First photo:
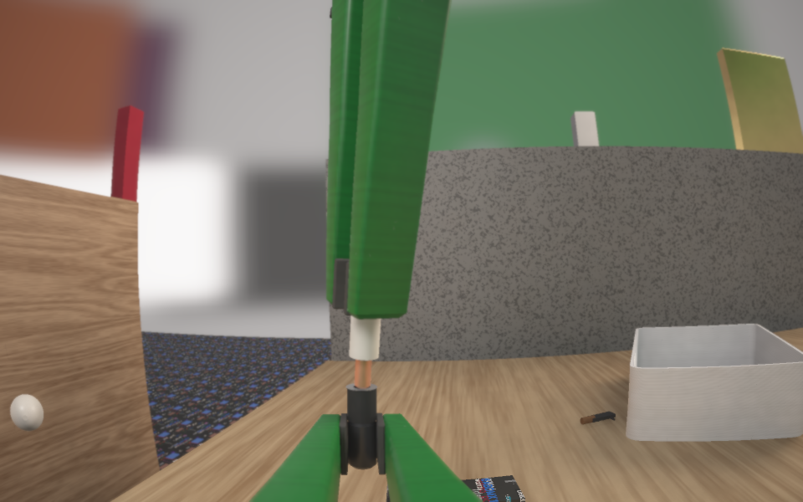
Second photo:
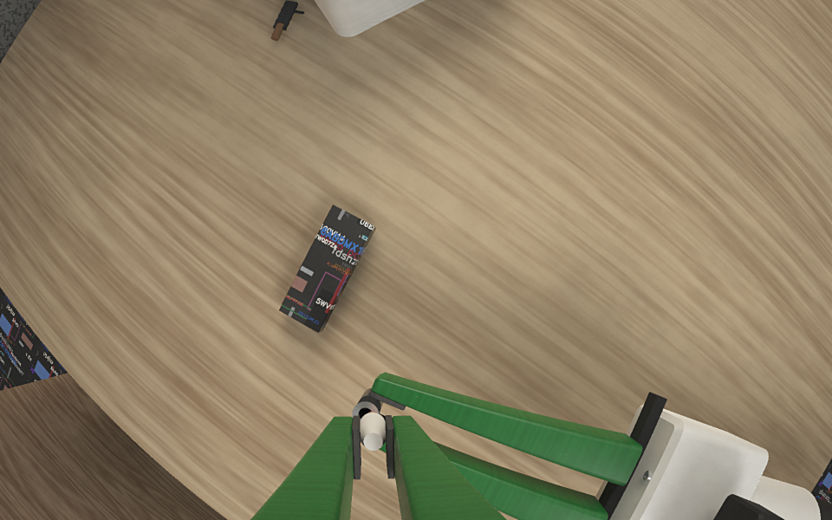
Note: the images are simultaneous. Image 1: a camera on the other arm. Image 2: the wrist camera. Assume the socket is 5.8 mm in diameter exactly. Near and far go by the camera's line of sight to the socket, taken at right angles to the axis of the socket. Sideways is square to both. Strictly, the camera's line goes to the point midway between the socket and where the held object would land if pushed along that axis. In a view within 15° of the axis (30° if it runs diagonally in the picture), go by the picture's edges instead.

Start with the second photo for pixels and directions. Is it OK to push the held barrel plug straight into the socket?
Not yet. Swing the held barrel plug's tail end 6° left and 3° farther from the camera, pivoting on its leading end. Move the held barrel plug 3.1 mm left. Then guide it straight in.
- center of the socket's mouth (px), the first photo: (361, 386)
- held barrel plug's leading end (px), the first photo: (362, 386)
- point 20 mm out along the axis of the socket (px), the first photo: (361, 330)
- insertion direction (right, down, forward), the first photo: [-0.01, 1.00, -0.05]
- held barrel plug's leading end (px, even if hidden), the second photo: (372, 417)
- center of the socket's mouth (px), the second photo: (365, 414)
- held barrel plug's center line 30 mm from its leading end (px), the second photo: (373, 439)
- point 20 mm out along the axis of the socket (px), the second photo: (358, 428)
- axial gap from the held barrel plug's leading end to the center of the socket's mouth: 0.8 mm
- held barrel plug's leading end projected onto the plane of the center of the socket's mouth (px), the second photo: (372, 417)
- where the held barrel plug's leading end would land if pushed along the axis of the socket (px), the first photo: (362, 389)
